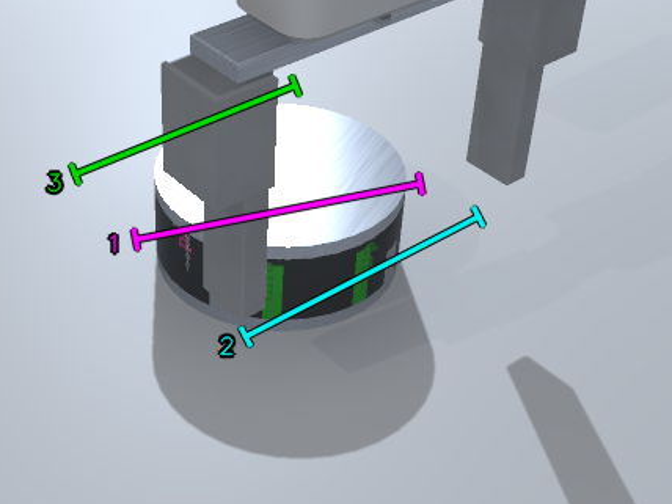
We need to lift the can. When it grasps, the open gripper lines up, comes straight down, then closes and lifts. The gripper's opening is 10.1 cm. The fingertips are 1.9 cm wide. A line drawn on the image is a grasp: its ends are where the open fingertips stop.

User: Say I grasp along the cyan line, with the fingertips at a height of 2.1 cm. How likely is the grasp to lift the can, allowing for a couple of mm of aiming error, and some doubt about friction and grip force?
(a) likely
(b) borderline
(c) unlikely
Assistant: c
